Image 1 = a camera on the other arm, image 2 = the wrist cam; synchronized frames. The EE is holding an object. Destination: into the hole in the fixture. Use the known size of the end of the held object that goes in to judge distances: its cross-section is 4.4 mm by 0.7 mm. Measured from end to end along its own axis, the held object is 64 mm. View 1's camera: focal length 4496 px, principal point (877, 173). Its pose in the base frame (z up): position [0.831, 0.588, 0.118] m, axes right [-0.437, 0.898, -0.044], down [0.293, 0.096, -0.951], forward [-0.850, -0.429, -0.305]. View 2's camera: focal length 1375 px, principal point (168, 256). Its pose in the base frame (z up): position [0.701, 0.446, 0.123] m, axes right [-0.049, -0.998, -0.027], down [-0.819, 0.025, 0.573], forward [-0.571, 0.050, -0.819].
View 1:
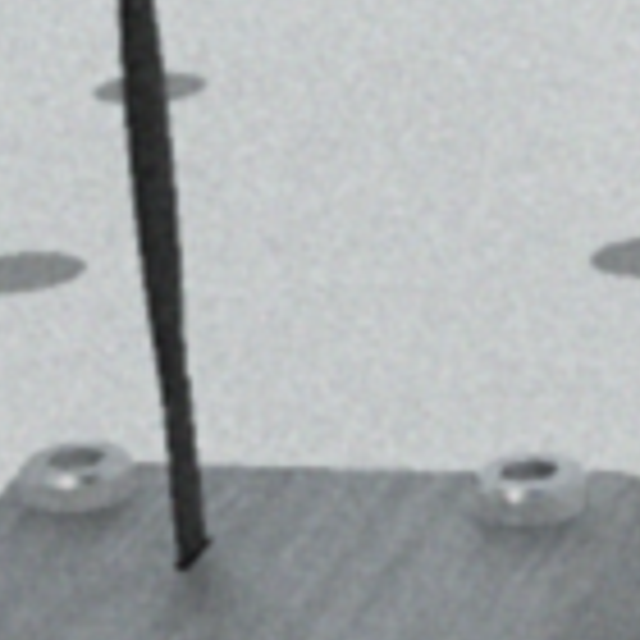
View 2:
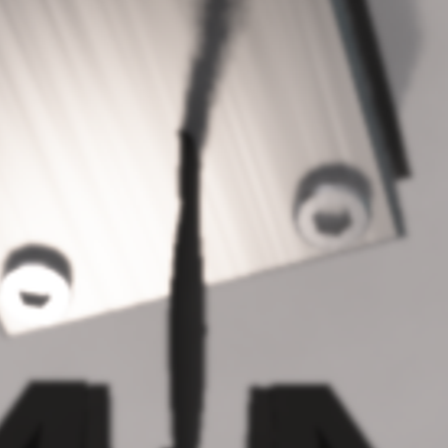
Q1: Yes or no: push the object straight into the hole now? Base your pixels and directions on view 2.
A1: No. Twist the object 3 degrees clockwise, as seen from its back end. Then guide it straight in.
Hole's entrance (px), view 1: (191, 554)
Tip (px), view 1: (189, 551)
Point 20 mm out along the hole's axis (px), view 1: (157, 210)
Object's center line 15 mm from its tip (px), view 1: (164, 295)
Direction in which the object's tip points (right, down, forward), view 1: [0.04, 0.95, 0.30]
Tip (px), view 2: (192, 153)
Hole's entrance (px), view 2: (191, 152)
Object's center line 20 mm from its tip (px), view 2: (188, 297)
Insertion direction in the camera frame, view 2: [0.03, -0.57, 0.82]
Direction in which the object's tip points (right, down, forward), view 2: [0.03, -0.57, 0.82]
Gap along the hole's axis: 0.2 mm
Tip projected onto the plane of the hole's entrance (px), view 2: (192, 152)
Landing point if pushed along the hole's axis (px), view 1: (190, 554)
